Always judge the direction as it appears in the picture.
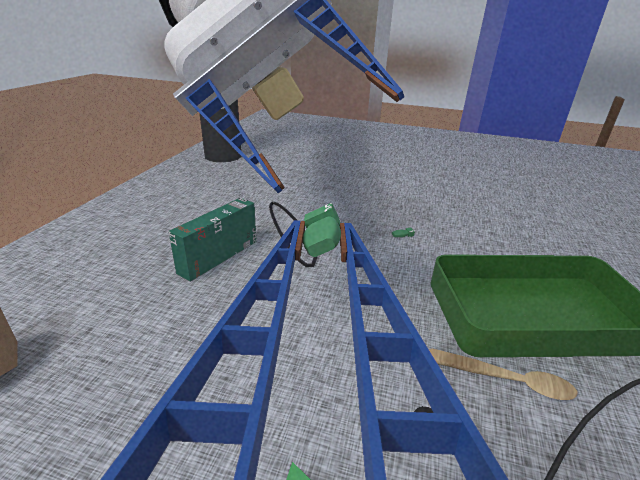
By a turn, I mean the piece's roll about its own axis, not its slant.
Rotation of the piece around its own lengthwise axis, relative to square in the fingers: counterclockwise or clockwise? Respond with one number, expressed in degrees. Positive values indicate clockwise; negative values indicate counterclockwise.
-28
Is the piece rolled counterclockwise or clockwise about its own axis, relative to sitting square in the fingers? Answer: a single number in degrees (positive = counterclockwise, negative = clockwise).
28
